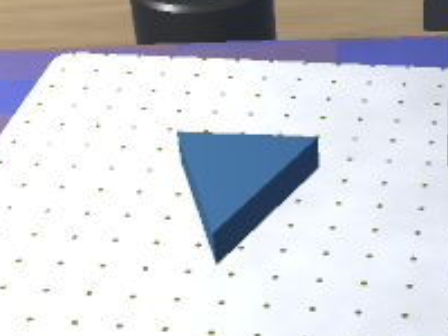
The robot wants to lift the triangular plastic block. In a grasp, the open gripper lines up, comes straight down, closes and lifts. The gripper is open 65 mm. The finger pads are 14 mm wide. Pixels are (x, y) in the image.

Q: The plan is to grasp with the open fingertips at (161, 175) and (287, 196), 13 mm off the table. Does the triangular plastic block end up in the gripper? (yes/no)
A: yes
